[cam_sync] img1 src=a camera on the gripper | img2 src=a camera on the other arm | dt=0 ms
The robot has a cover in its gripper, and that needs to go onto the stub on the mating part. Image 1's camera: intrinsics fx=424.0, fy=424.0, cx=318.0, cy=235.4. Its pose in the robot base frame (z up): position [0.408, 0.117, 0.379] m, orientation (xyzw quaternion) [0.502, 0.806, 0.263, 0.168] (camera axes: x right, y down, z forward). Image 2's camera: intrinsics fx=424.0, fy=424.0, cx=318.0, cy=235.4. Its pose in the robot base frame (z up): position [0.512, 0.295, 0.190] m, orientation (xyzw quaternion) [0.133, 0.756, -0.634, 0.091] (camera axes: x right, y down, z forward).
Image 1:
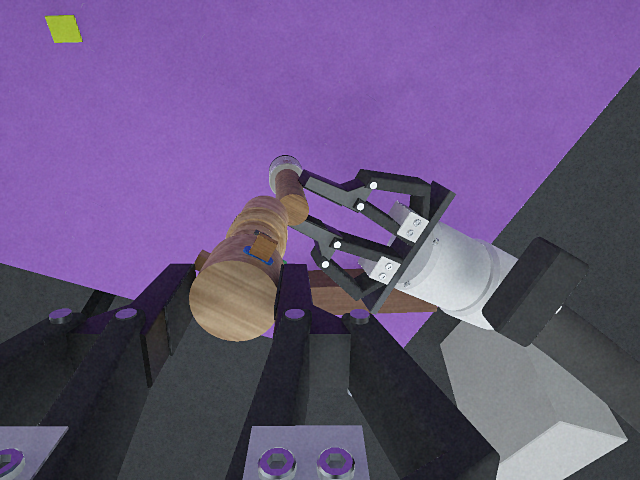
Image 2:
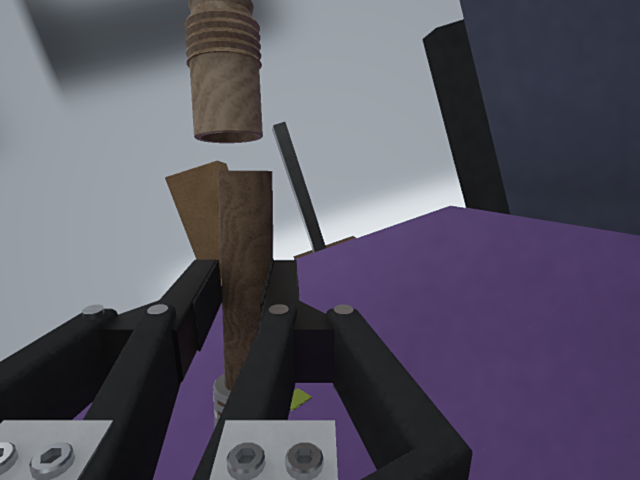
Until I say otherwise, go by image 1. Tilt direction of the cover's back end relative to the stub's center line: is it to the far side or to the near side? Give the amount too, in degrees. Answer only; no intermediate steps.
0 degrees
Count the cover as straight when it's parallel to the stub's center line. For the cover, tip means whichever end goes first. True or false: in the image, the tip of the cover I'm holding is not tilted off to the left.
True
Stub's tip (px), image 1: (292, 210)
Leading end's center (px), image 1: (265, 218)
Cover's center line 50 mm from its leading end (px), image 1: (251, 256)
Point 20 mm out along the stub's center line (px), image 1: (295, 221)
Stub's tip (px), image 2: (245, 170)
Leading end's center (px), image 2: (229, 137)
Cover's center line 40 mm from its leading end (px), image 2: (222, 18)
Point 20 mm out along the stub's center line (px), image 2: (243, 105)
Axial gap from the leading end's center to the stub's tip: 11.4 mm
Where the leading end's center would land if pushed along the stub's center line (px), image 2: (229, 171)
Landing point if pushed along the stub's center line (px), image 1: (265, 211)
